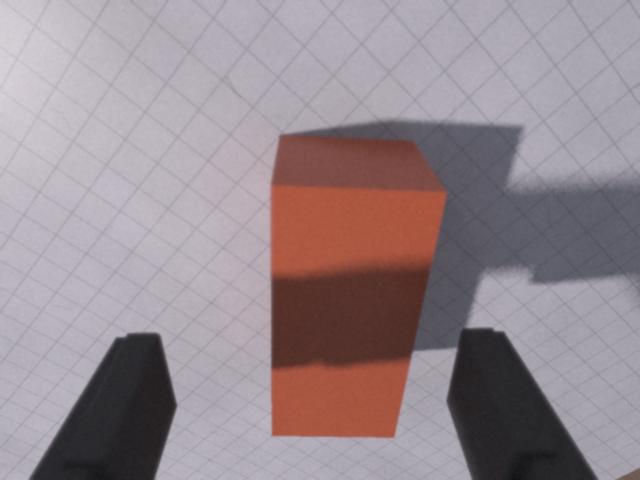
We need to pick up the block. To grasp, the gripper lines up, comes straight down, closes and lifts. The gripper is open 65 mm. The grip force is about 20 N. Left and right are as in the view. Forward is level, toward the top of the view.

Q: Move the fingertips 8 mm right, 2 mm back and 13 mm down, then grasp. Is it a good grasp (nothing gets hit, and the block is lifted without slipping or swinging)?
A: Yes

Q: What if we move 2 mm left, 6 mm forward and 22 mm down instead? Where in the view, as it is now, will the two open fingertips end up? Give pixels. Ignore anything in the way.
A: (182, 292) and (426, 289)
